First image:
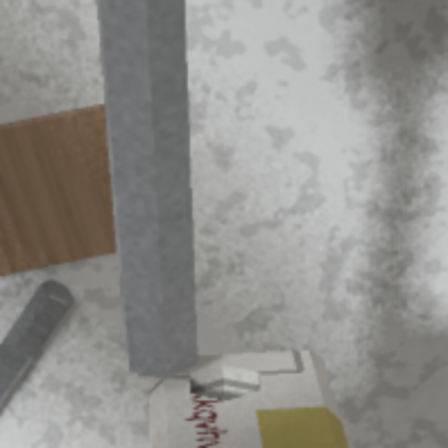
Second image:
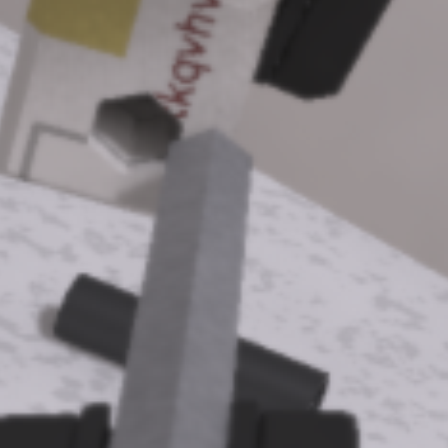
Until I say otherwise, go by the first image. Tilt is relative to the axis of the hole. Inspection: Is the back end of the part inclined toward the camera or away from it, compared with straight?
The back end is inclined 13.4° toward the camera.

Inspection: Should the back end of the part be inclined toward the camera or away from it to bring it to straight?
The back end should be inclined 13.4° away from the camera.

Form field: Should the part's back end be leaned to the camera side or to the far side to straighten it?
The back end should be leaned 13.4° to the far side.

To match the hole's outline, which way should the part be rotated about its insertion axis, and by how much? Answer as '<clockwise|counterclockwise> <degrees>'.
clockwise 6.7

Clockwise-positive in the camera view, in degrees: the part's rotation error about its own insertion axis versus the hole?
-6.7°

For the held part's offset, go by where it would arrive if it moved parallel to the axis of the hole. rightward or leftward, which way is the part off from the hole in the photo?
leftward

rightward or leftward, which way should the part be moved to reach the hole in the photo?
rightward
